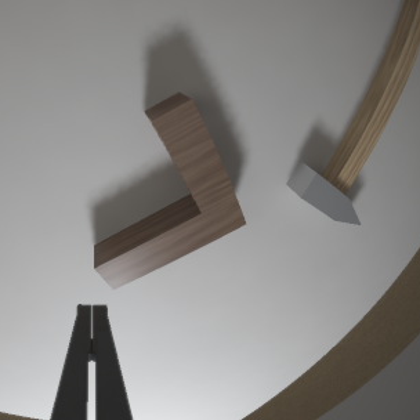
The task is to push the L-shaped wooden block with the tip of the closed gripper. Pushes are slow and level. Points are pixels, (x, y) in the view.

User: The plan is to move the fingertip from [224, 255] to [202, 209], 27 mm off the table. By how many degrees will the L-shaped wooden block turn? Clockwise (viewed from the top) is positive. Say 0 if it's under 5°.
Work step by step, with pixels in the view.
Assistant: In the view, it goes mostly up.
The center of mass is at [176, 205]. Projected to the push's height, it's at [179, 212].
The push's line passes right of the center of mass.
Pushing up, right of the center of mass, turns it counterclockwise.
Answer: -19
